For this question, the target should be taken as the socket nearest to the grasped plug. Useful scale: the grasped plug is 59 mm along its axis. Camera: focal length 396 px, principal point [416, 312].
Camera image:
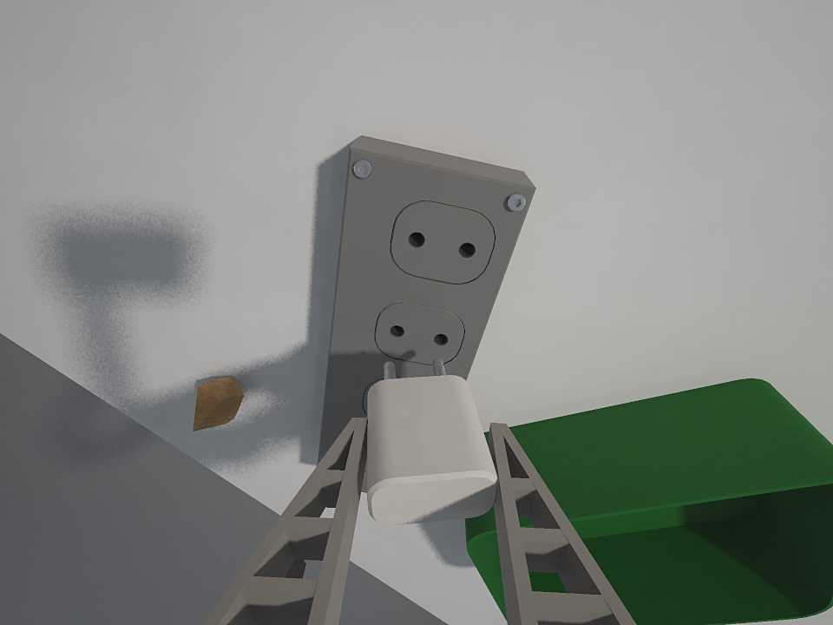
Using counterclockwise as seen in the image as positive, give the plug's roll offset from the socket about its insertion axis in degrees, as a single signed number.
11
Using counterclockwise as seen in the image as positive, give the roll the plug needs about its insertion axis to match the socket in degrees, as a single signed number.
-11
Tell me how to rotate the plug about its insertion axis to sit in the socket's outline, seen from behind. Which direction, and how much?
Clockwise, 11 degrees
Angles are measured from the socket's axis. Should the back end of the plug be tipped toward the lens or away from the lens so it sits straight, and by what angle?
Away from the lens, 2°
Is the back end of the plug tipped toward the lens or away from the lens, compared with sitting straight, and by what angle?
Toward the lens, 2°
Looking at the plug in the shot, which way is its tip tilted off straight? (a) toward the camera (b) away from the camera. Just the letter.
b
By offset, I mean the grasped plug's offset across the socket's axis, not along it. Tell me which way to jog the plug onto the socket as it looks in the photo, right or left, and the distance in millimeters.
Right, 1.5 millimeters
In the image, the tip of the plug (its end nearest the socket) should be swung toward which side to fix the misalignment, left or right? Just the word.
right
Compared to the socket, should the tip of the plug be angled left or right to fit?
Right.
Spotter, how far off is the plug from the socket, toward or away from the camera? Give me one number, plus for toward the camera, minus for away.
-2.1 mm
